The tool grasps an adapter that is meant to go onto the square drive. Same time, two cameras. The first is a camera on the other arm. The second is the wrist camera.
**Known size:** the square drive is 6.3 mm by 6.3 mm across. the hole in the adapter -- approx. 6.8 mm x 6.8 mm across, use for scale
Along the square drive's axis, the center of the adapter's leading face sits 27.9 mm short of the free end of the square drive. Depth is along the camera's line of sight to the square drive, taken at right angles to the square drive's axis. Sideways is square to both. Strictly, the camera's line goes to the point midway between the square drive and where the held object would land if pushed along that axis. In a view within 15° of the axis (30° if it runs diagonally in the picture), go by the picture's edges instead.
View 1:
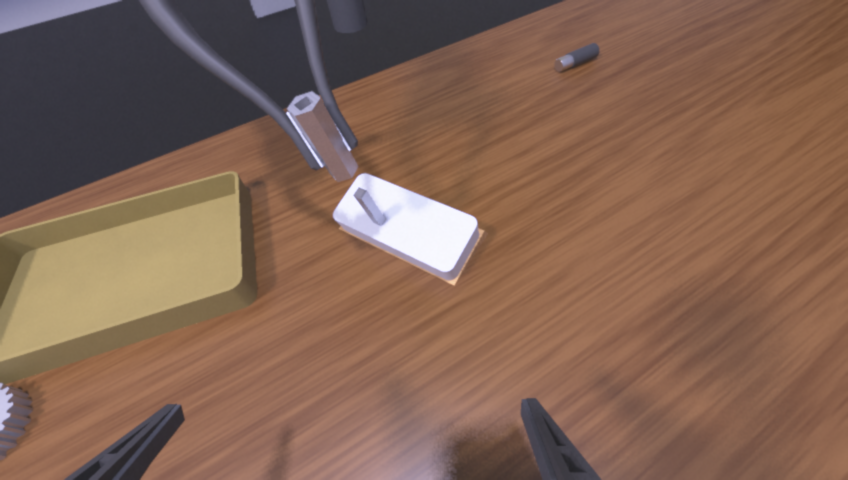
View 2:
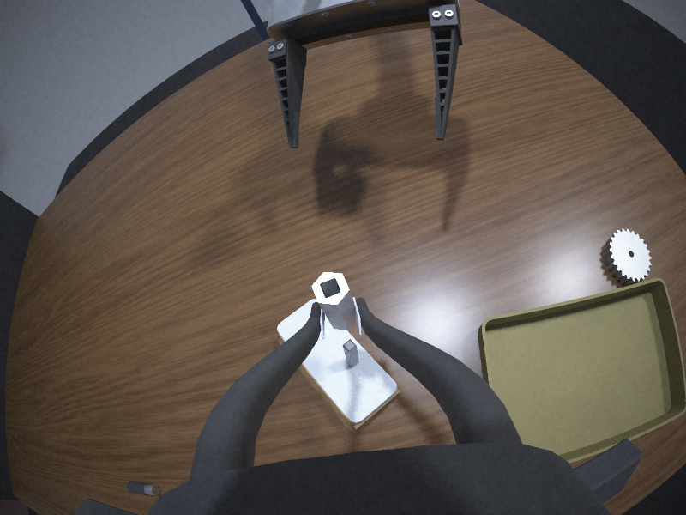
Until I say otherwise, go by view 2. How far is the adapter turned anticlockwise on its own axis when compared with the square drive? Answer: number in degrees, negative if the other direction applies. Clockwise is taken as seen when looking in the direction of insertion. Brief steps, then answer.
Across its leading end, its midline runs from (331, 322) to (354, 312)
Matched to the square drive, that would run from (333, 325) to (352, 309)
So it's rolled about 18° clockwise
Answer: -18
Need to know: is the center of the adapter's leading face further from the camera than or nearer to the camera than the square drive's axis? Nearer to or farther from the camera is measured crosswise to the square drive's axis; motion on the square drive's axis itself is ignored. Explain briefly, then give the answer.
View 2: leading end at (342, 317), square drive at (349, 345)
View 1: leading end at (344, 171), square drive at (359, 192)
Let g be the gap along the axis, d the offset away from view 2's camera, and s the offset to the right in view 2
s ≈ -0.3 mm
In view 2 it looks 14.7 mm out along the axis: 0.33 g + 0.94 d = 14.7
In view 1 it looks 12.7 mm out along the axis: 0.62 g - 0.78 d + 0.03 s = 12.7
Solving: g = 27.9 mm, d = 5.9 mm
Answer: Further
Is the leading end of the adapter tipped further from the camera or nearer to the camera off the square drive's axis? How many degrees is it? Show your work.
Leading end at (342, 317)
30 mm back along its center line: (334, 298)
If it were straight, that would be at (336, 289)
The difference has a component of 7.9 px nearer to the camera
At about 2.05 px/mm, that's 7.9 / 2.05 = 3.9 mm
Its rear end leans asin(3.9 / 30) = 7° that way, so its leading end points further from the camera
Answer: 7 degrees further
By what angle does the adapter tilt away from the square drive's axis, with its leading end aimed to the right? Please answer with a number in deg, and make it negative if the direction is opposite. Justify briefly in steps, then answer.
Leading end at (342, 317)
30 mm back along its center line: (334, 298)
If it were straight, that would be at (336, 289)
The difference has a component of 3.7 px to the left
At about 2.35 px/mm, that's 3.7 / 2.35 = 1.6 mm
Its rear end leans asin(1.6 / 30) = 3° that way, so its leading end points to the right
Answer: +3
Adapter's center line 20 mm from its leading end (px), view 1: (327, 142)
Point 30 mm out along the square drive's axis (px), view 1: (337, 161)
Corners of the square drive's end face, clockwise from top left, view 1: (358, 187), (365, 190), (360, 197), (353, 194)
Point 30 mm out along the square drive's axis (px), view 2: (345, 326)
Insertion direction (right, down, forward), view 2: [0.09, 0.56, 0.82]
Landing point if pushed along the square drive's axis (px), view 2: (346, 336)
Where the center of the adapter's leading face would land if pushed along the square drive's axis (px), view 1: (364, 198)
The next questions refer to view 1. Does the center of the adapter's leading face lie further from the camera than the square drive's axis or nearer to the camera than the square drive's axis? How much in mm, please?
5.9 mm nearer
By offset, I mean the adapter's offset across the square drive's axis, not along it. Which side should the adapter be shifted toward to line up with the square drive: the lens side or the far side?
the far side
